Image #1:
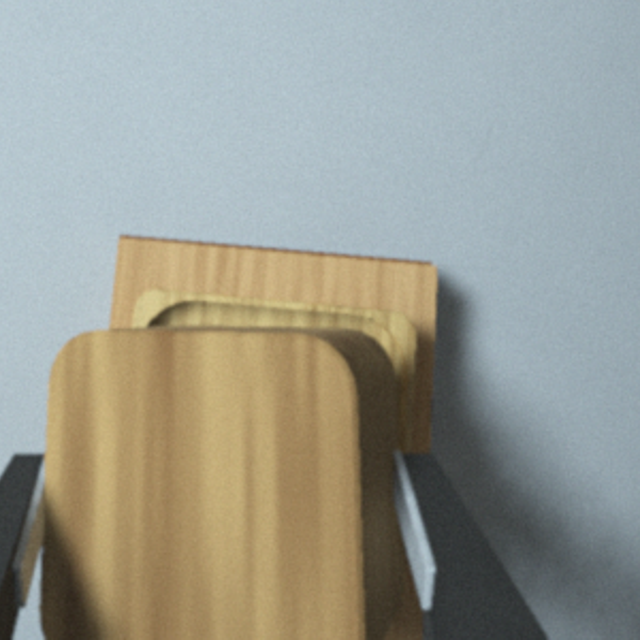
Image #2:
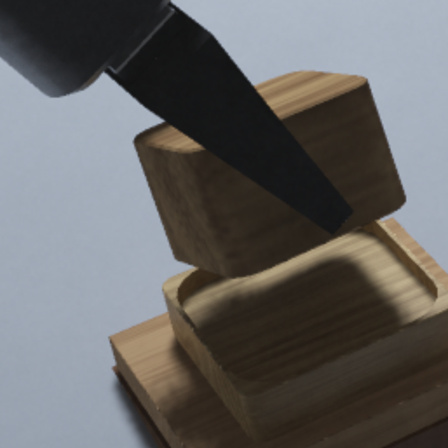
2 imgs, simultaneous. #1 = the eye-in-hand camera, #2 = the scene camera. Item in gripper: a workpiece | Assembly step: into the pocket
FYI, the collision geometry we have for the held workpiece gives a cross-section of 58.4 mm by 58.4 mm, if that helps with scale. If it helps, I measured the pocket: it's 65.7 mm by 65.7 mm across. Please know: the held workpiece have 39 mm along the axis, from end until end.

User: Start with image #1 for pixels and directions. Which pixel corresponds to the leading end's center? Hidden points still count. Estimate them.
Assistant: (260, 467)

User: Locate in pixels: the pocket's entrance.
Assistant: (265, 448)

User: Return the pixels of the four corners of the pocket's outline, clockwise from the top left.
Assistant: (142, 295), (410, 319), (397, 611), (113, 584)

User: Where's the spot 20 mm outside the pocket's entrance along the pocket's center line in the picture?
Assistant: (270, 467)

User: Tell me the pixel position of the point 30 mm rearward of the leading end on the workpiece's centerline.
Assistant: (208, 497)

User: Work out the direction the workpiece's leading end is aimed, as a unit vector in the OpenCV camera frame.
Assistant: [0.37, 0.19, 0.91]

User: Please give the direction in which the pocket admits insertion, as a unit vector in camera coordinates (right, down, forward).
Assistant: [0.01, 0.18, 0.98]

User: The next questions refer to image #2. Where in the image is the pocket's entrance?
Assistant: (306, 292)

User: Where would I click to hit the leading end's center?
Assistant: (290, 230)

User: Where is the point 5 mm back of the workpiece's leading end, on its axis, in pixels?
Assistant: (285, 215)

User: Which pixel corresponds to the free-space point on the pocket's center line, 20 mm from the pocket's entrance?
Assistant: (294, 238)

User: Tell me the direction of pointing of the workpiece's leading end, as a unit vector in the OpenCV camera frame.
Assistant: [0.28, 0.94, 0.22]

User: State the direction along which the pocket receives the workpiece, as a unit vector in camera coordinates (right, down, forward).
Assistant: [0.09, 0.85, 0.52]

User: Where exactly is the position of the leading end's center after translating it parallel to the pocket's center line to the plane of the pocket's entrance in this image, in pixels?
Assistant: (303, 289)

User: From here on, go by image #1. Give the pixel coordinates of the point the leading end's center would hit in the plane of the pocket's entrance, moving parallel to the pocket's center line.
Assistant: (256, 447)

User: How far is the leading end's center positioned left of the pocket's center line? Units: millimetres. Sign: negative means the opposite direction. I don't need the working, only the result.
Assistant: 2

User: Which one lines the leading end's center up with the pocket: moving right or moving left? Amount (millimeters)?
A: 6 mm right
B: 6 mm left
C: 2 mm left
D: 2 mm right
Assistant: D

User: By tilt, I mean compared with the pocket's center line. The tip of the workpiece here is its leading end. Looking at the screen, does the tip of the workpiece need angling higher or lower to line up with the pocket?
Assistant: Higher

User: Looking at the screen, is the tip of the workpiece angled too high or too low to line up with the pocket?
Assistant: Too low

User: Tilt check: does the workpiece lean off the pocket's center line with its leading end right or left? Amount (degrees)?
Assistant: right, 20.9°

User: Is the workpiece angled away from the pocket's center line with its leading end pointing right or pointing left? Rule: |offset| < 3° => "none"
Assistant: right

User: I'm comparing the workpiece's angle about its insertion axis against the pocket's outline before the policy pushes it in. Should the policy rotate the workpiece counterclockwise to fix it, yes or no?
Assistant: No.

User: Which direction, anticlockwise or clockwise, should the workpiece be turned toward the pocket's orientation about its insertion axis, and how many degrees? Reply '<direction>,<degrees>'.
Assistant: clockwise,5.1

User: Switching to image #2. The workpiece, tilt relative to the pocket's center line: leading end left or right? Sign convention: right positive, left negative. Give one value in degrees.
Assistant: 6.1

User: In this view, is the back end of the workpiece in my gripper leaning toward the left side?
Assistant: Yes
